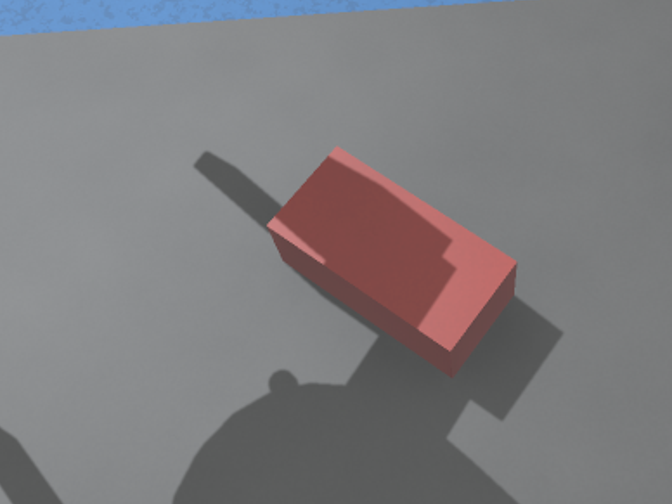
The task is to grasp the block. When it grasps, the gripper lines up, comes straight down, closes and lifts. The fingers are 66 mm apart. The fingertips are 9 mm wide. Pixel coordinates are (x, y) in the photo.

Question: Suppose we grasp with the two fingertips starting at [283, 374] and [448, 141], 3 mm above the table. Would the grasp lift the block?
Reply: Yes.
